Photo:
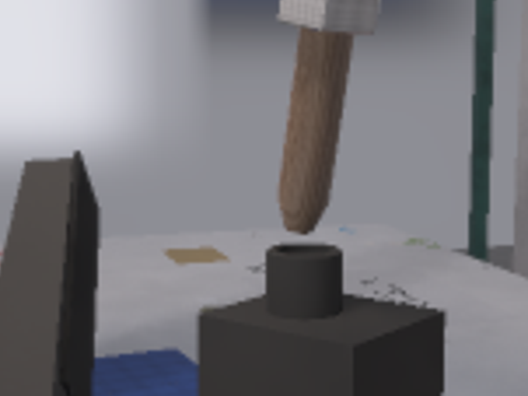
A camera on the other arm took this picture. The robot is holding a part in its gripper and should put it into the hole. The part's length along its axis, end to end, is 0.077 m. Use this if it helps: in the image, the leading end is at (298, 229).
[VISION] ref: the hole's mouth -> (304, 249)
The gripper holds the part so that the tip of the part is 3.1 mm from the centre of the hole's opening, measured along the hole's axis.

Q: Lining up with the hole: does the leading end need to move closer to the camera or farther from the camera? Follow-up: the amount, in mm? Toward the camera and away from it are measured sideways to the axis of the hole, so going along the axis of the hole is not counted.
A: Unclear from this view: probably between 15 mm closer and 2 mm farther. A closer look or another angle would help.
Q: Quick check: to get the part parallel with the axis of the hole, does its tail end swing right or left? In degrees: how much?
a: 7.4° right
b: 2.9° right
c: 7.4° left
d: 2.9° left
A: c
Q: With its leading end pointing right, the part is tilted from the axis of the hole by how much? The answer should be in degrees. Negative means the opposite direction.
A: -7.4
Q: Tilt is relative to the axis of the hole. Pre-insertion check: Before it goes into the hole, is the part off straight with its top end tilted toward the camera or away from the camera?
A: Its top end is tilted 9.4° toward the camera.
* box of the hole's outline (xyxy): [276, 244, 333, 254]
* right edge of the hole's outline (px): (333, 249)
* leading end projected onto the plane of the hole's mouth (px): (298, 243)
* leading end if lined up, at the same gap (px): (304, 234)
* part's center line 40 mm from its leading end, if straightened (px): (299, 44)
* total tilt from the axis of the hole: 11.9°
